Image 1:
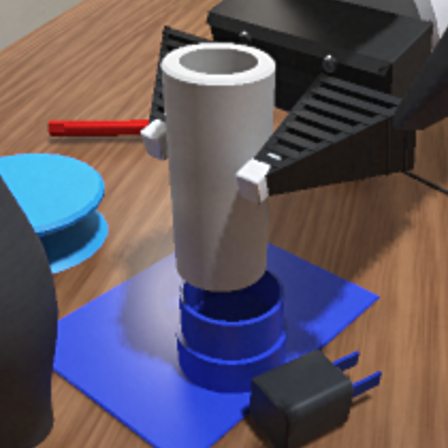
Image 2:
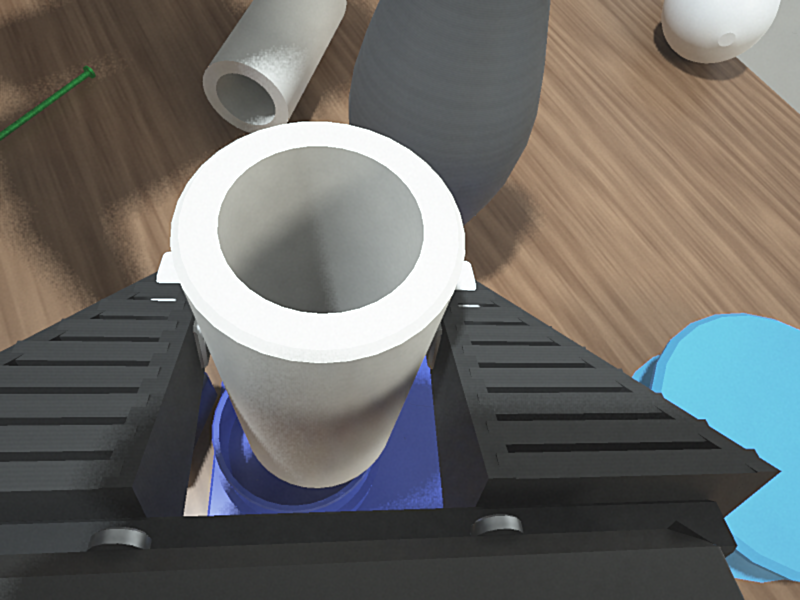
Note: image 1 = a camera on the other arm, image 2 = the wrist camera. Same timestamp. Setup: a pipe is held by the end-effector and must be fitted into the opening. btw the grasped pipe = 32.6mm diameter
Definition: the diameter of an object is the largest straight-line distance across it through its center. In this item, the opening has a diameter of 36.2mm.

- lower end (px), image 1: [221, 263]
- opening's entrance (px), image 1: [231, 289]
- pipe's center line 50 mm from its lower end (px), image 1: [219, 130]
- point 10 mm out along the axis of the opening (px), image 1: [231, 267]
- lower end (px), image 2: [319, 411]
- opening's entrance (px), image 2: [298, 424]
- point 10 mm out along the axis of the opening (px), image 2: [297, 411]
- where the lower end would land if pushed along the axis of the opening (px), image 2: [319, 423]
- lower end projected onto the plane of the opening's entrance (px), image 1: [221, 284]
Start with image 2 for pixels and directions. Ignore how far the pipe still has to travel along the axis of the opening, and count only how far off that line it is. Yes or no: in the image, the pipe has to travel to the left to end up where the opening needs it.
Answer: Yes
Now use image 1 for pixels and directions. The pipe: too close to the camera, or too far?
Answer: Too far
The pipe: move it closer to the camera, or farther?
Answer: Closer
